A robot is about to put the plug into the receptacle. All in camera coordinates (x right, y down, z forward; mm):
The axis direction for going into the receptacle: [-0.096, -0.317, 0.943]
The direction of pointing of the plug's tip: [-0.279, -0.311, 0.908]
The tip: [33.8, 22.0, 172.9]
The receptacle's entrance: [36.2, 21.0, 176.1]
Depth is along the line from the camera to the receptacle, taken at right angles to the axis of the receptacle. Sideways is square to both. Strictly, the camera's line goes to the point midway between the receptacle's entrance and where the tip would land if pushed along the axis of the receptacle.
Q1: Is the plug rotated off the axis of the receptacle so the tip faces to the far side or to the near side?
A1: near side
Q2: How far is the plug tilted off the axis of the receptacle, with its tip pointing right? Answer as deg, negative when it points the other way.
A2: -9
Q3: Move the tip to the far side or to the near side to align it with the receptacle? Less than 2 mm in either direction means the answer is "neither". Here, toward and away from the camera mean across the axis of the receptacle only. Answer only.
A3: neither
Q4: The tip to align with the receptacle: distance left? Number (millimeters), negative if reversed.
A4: -2.3
